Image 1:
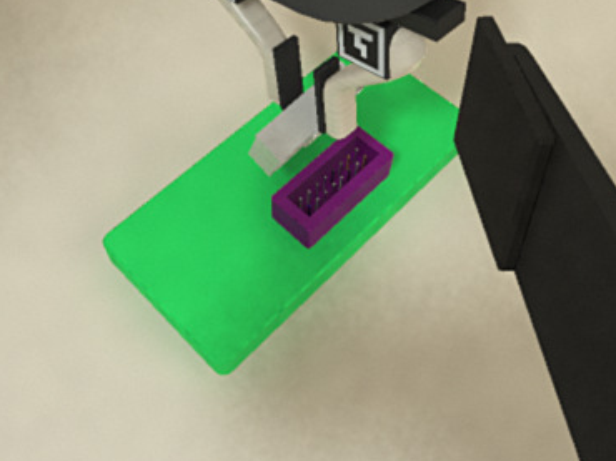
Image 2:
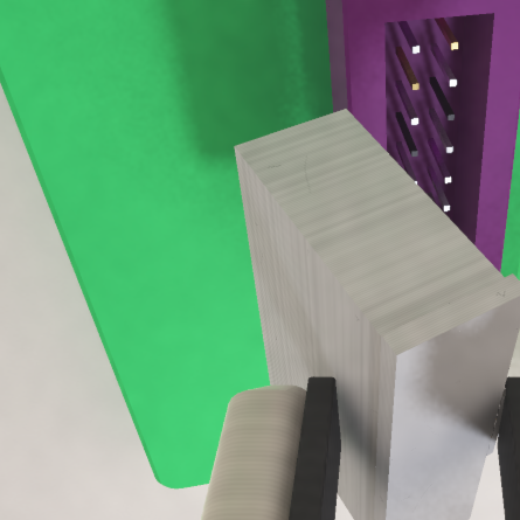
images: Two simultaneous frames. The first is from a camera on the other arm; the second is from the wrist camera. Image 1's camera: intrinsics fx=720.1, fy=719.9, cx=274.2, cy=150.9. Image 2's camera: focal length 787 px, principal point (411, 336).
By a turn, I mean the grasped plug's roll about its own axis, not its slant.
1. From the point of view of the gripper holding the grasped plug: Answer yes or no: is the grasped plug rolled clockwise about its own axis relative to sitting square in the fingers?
Yes
